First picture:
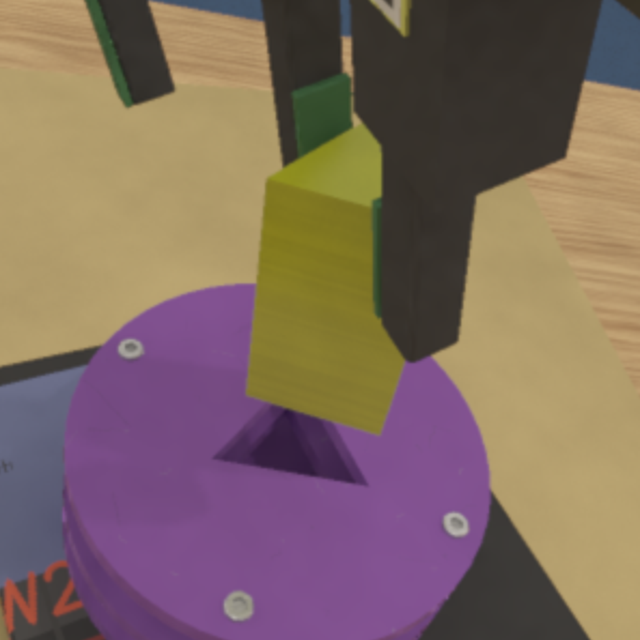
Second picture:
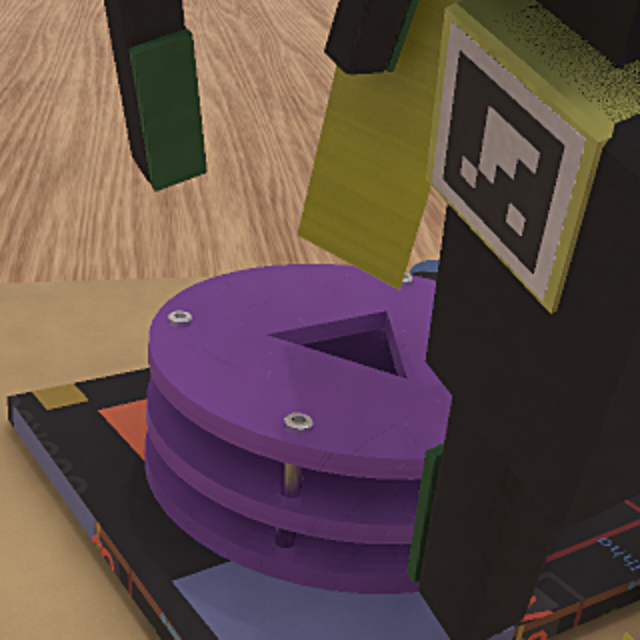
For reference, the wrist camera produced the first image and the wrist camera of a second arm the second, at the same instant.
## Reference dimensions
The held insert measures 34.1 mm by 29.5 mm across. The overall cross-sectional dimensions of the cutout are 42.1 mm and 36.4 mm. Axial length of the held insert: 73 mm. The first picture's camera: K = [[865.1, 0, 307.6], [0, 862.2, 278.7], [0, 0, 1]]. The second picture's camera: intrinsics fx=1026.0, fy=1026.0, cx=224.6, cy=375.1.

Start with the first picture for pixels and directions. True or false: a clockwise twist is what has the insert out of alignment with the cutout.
True

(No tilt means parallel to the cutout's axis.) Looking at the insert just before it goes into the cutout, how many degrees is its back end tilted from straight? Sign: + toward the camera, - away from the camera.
+7°

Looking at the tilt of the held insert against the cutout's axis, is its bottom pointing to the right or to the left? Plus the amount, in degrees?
4 degrees right

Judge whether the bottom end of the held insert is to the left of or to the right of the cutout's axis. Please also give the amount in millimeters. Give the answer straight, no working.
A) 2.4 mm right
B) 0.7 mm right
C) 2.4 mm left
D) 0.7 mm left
A
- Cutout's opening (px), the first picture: x=295, y=434
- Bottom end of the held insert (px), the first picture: x=322, y=383
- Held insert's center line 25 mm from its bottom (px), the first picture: x=335, y=323
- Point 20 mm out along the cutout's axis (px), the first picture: x=310, y=390
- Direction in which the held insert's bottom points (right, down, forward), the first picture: [-0.11, 0.64, 0.76]
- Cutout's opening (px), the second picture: x=352, y=340
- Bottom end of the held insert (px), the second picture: x=368, y=253
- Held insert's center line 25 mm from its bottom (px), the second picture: x=392, y=166
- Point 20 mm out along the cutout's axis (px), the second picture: x=362, y=273
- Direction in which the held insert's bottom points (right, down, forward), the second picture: [-0.17, 0.82, 0.55]
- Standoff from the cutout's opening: 25.1 mm
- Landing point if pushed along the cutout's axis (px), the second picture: x=356, y=336
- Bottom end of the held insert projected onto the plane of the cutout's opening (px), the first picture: x=302, y=440

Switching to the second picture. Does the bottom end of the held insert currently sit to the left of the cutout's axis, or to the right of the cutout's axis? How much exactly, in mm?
0.9 mm right
